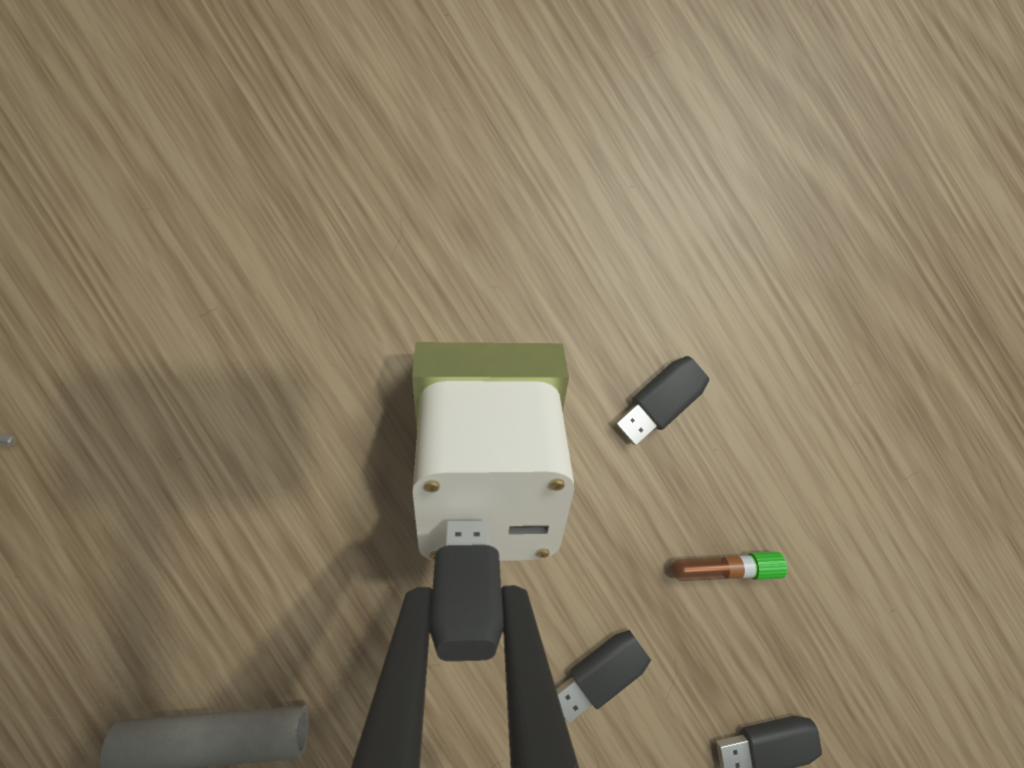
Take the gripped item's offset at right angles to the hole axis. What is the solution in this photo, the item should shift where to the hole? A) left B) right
B
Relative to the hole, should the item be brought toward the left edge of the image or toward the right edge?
It should be brought toward the right edge.
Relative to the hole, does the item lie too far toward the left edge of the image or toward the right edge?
It lies too far toward the left edge.
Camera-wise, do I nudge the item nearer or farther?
farther
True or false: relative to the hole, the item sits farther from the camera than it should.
False
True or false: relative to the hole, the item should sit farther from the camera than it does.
True
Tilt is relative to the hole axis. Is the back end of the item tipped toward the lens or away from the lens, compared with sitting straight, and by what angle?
Toward the lens, 16°
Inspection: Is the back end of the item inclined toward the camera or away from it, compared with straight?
The back end is inclined 16° toward the camera.
